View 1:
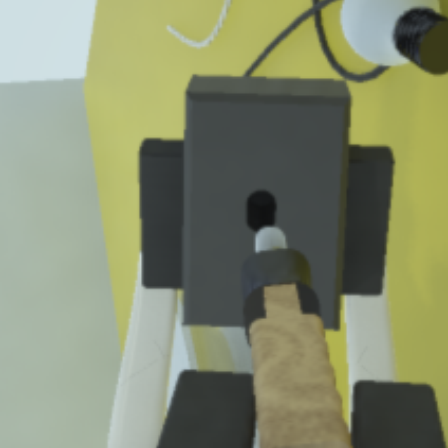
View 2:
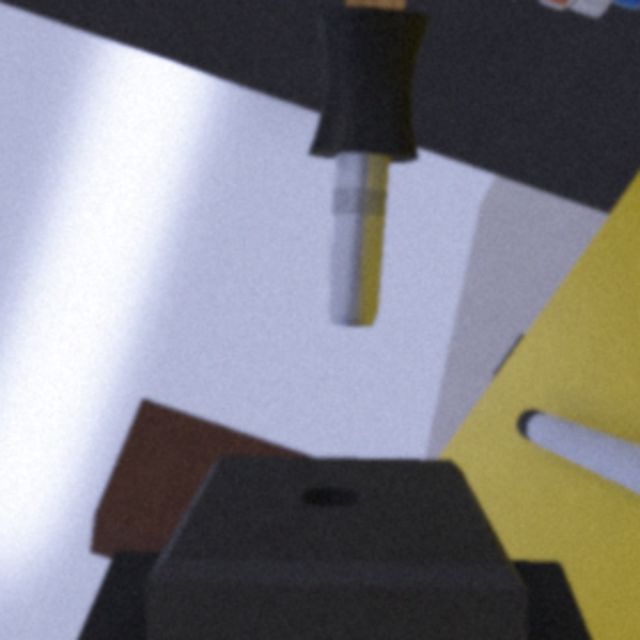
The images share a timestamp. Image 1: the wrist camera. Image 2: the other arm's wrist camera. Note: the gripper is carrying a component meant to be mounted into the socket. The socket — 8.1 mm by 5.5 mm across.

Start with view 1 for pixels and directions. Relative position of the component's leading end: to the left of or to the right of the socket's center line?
right

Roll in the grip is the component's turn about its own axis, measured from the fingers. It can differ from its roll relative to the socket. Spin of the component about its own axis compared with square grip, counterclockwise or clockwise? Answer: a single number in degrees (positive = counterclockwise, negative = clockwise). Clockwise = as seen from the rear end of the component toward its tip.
7.0

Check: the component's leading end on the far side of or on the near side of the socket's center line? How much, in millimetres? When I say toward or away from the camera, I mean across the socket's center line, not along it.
0.2 mm to the far side

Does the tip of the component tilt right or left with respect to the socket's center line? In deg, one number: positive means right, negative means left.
-3.4

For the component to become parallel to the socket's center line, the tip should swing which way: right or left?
right
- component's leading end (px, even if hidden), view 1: (270, 245)
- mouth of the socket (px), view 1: (261, 211)
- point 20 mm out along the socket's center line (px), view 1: (259, 250)
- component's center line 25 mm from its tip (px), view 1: (280, 307)
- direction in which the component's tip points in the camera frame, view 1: [-0.04, -0.23, 0.97]
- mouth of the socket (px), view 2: (329, 496)
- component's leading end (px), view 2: (350, 324)
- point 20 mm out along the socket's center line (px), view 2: (332, 293)
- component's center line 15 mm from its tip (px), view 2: (361, 168)
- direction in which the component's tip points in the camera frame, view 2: [-0.07, 0.99, 0.08]
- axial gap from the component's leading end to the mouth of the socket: 17.1 mm
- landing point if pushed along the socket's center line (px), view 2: (347, 497)
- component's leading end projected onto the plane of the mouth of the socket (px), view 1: (271, 212)
